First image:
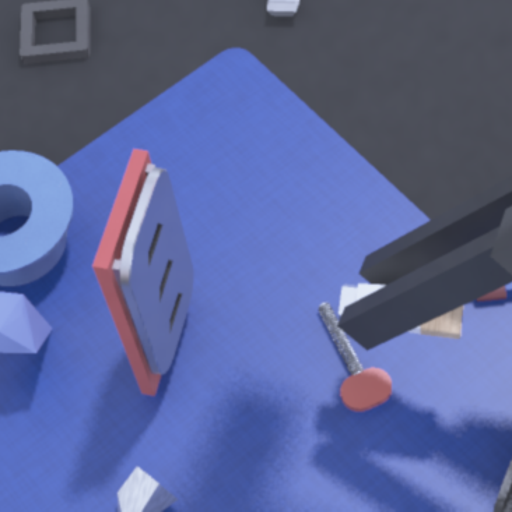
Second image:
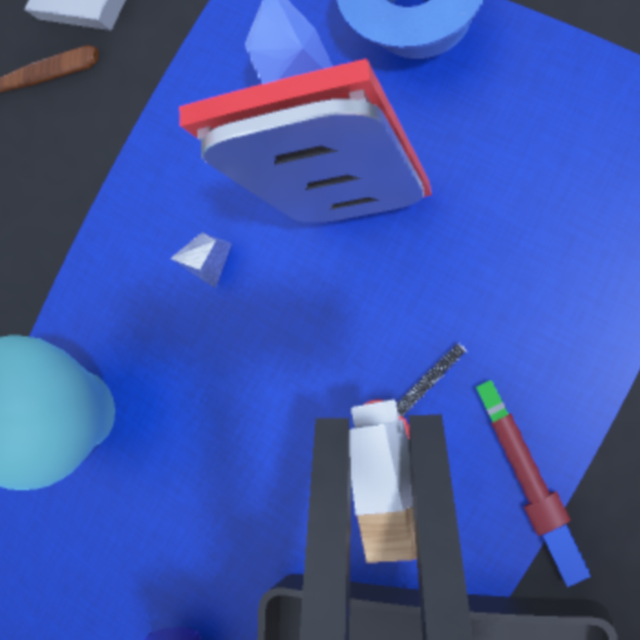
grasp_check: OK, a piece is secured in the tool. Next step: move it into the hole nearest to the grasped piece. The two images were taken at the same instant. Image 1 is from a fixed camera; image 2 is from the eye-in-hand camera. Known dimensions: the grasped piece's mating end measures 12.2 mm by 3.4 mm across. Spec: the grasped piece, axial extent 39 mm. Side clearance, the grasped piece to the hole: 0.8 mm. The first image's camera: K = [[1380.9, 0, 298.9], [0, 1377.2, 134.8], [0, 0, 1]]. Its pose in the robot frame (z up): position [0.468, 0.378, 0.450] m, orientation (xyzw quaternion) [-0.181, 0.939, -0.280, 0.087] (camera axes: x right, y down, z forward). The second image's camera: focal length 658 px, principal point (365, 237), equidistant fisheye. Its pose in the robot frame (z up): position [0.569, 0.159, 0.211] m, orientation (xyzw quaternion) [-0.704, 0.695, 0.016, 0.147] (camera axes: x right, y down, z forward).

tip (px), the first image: (340, 301)
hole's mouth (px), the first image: (165, 277)
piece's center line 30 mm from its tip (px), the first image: (433, 312)
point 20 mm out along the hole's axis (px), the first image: (223, 287)
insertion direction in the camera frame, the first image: [-0.97, -0.15, 0.18]
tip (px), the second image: (370, 404)
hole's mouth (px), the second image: (330, 181)
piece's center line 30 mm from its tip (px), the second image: (393, 520)
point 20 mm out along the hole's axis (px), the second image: (340, 255)
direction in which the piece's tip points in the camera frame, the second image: [-0.19, -0.95, 0.24]
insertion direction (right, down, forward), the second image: [-0.13, -0.97, 0.22]
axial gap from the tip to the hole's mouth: 58 mm
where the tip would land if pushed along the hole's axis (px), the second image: (340, 179)
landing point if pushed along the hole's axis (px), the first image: (167, 270)
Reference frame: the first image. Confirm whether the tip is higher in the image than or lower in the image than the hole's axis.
higher
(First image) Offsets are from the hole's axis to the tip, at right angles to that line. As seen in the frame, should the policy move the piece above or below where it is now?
Below
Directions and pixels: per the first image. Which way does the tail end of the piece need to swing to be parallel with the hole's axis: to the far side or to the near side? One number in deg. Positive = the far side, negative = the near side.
-1.2
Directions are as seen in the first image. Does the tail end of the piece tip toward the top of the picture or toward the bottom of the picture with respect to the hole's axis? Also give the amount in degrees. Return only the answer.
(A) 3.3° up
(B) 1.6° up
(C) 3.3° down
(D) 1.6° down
A
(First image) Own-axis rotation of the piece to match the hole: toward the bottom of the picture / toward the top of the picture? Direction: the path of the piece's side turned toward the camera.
up
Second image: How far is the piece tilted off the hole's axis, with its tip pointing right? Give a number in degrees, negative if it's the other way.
-3.3
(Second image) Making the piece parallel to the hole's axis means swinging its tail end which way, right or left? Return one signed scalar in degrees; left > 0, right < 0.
+3.3
